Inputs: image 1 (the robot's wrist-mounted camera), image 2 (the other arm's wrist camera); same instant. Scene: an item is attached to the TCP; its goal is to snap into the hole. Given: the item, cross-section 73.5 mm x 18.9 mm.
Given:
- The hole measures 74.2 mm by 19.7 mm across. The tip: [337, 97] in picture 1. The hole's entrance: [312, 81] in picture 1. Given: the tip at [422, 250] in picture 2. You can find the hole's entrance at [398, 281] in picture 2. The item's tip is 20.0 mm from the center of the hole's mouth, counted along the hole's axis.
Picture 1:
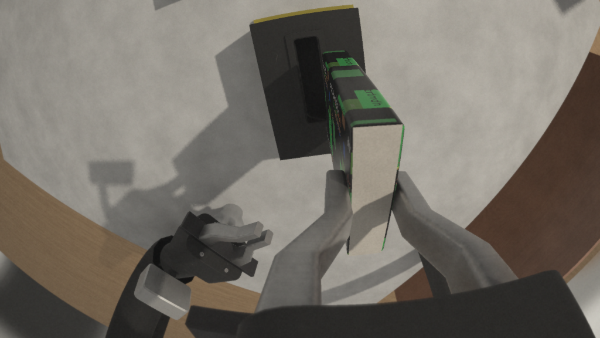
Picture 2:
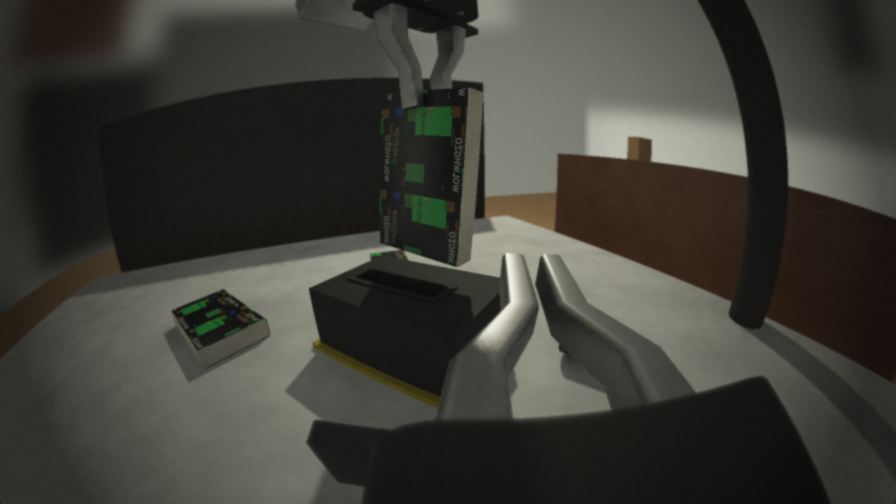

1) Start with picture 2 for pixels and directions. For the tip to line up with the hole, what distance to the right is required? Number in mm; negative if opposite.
-19

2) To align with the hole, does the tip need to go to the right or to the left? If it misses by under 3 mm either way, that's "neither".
Left

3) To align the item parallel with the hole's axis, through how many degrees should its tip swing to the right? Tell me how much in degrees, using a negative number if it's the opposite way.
+4

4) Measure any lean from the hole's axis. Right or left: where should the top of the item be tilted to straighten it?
left

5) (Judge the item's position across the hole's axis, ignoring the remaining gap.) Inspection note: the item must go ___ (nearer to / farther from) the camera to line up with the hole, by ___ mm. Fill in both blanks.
Nearer to, 8 mm

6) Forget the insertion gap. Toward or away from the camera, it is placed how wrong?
Too far away from the camera

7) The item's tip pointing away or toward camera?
away

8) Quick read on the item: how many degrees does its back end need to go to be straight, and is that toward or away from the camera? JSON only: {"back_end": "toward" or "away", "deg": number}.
{"back_end": "away", "deg": 3}

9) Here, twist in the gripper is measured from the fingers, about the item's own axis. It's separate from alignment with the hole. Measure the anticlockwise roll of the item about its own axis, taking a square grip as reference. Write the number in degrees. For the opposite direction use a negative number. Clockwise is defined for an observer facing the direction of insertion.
+6

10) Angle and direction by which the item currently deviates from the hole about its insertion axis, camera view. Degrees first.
4° clockwise

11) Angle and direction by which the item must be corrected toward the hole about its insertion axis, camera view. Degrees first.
4° counterclockwise
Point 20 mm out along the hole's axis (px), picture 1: [312, 87]
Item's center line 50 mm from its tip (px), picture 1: [348, 127]
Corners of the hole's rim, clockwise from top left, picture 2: [354, 276], [371, 268], [448, 286], [433, 297]
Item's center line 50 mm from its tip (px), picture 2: [424, 183]
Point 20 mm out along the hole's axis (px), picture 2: [396, 255]
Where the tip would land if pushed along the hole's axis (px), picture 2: [423, 275]
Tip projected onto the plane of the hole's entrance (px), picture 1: [334, 90]
